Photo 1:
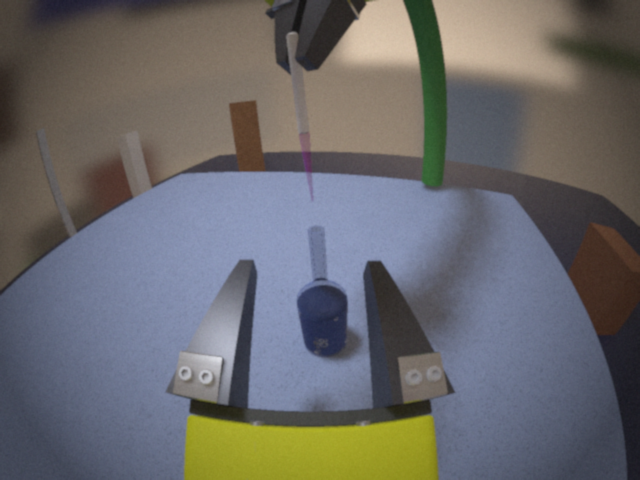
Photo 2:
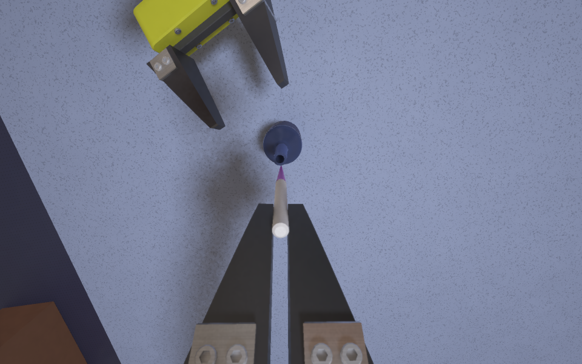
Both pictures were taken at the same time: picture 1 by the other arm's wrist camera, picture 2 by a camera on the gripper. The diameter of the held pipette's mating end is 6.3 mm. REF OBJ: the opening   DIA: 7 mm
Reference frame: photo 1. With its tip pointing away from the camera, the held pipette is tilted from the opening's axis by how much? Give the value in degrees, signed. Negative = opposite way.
-1
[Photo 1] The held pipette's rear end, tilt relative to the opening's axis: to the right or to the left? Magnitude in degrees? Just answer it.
Left, 2°
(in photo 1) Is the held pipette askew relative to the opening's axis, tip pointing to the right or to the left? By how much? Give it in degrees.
Right, 2°
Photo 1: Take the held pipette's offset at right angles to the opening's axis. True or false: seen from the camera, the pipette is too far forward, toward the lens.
False
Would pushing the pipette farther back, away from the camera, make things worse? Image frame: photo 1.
Yes
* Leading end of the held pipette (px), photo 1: x=312, y=201
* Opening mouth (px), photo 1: x=316, y=229
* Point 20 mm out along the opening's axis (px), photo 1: x=313, y=201
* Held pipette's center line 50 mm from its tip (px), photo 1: x=302, y=120
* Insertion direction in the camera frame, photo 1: [0.06, 0.85, 0.52]
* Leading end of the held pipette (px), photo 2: x=281, y=166
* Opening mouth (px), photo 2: x=279, y=159
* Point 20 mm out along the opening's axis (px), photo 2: x=278, y=165
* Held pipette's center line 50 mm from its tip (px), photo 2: x=280, y=187
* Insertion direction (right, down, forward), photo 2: [0.00, -0.31, 0.95]
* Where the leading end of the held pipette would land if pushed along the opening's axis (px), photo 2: x=282, y=160
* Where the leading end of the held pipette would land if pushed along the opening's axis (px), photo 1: x=314, y=228
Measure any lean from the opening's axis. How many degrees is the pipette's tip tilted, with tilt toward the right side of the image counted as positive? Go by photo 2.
-2°
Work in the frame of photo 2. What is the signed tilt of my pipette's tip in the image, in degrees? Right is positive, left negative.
-2°
